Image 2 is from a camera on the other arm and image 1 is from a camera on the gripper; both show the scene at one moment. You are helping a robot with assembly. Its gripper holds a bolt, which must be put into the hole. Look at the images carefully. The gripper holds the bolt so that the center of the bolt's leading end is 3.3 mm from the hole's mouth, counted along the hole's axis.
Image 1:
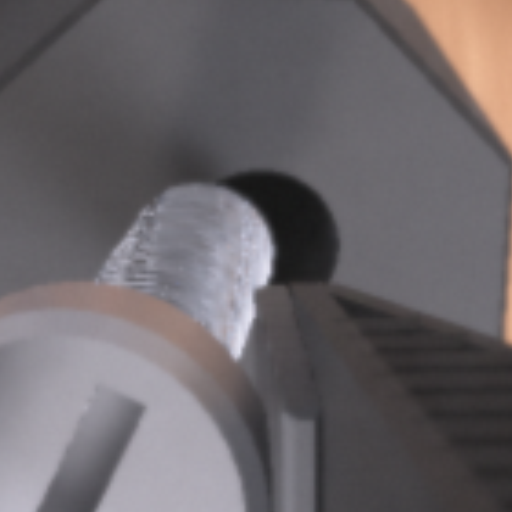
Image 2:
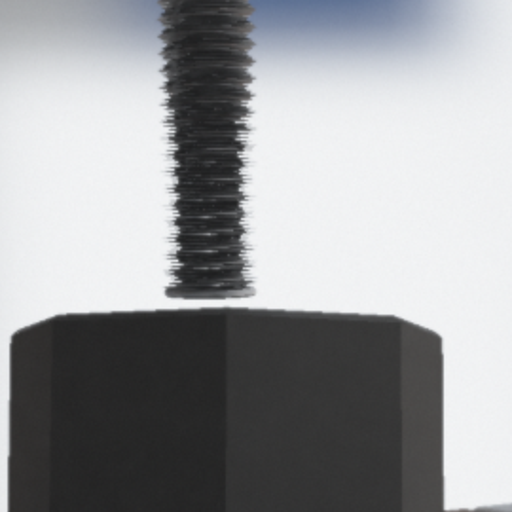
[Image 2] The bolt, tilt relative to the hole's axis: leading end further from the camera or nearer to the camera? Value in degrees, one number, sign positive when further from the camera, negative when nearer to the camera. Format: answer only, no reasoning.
11
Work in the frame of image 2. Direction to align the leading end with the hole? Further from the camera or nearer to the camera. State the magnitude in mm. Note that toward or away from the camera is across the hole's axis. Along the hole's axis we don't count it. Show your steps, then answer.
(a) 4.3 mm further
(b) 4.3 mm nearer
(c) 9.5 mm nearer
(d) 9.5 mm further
Image 2: leading end at (210, 296), hole at (199, 331)
Image 1: leading end at (201, 250), hole at (260, 246)
Let g be the gap along the axis, d the offset away from image 2's camera, and s the offset to the right in image 2
s ≈ 1.1 mm
In image 2 it looks 3.7 mm out along the axis: 1.0 g - 0.09 d = 3.7
In image 1 it looks -4.0 mm across the axis (right is positive): 0.78 d - 0.62 s = -4.0
Solving: g = 3.3 mm, d = -4.3 mm
=> a
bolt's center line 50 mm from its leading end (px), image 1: (87, 470)
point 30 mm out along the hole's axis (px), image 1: (302, 407)
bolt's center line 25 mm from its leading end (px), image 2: (207, 46)
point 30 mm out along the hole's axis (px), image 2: (201, 53)
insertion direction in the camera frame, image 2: [0.00, 1.00, -0.07]
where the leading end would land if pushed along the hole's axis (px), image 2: (210, 327)
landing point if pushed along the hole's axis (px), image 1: (198, 236)
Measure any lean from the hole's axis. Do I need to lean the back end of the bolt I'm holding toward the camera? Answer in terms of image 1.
No.
